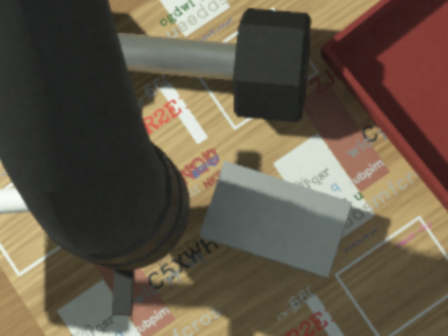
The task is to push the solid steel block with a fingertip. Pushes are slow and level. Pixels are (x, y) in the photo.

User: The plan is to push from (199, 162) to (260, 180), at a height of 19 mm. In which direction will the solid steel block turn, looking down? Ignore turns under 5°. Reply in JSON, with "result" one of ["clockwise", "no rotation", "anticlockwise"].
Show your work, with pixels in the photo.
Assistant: In the photo, it goes mostly right.
The center of mass is at (276, 220).
The push's line passes above the center of mass.
Pushing right, above the center of mass, turns it clockwise.
Answer: {"result": "clockwise"}
